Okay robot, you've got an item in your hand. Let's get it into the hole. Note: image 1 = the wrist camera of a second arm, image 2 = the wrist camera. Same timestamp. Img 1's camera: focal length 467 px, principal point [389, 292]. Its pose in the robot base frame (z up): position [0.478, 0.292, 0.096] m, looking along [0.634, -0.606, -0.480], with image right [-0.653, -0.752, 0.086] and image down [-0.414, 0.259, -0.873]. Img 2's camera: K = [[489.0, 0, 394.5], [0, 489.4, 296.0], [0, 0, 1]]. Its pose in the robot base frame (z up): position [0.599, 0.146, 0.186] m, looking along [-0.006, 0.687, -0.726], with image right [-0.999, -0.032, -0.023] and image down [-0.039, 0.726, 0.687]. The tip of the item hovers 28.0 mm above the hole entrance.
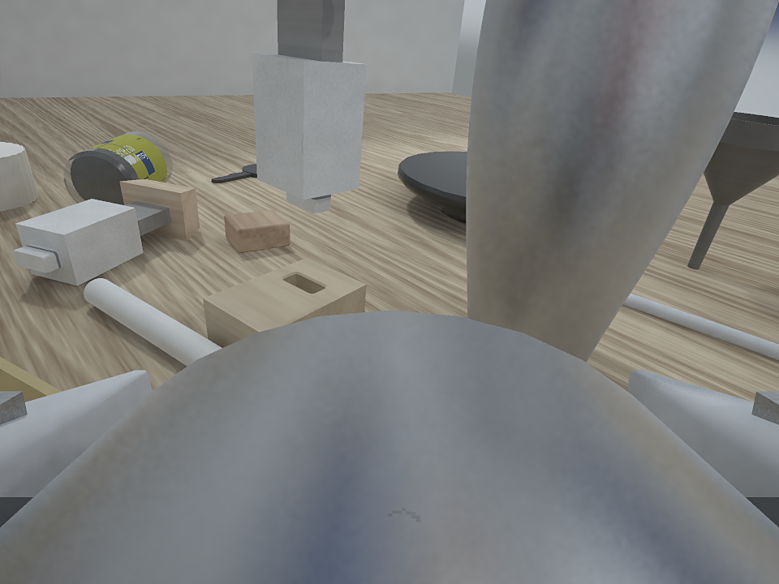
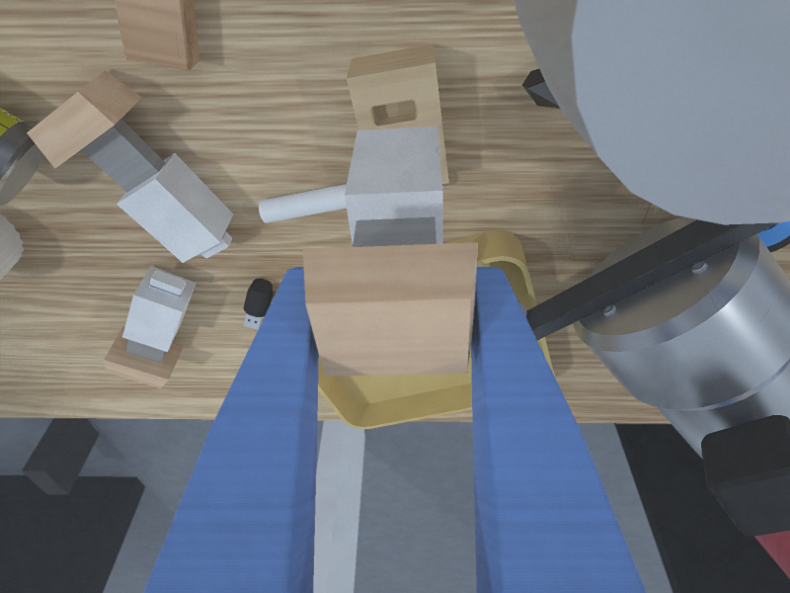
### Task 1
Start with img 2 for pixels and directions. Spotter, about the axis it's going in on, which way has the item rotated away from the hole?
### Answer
Clockwise
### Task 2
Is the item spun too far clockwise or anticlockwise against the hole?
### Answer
clockwise
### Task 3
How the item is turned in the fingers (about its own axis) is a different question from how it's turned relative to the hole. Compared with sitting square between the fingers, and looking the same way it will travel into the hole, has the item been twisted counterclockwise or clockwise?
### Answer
counterclockwise
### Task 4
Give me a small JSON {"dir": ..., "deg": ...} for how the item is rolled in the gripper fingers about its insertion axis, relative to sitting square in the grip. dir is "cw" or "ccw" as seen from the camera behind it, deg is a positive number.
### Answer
{"dir": "ccw", "deg": 4}
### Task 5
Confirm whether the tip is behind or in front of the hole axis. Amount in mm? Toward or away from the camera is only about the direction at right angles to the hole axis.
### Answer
0 mm
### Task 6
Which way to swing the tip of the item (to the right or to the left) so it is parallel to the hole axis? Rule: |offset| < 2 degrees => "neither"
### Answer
neither
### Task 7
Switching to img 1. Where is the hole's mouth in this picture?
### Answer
[303, 282]
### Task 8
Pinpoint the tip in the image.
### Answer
[308, 205]
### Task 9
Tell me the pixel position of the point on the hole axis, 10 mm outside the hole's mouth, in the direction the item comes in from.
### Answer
[303, 255]
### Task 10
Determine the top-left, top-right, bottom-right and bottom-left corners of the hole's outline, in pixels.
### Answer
[281, 278], [296, 271], [326, 286], [312, 293]
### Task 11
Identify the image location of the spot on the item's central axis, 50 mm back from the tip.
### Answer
[309, 20]
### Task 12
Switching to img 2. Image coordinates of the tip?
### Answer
[399, 152]
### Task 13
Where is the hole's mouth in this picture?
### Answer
[394, 114]
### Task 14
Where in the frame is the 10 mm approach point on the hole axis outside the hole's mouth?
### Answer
[393, 126]
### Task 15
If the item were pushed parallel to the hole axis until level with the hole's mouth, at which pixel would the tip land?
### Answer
[401, 114]
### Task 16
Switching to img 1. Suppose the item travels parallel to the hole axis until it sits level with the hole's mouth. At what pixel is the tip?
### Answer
[307, 284]
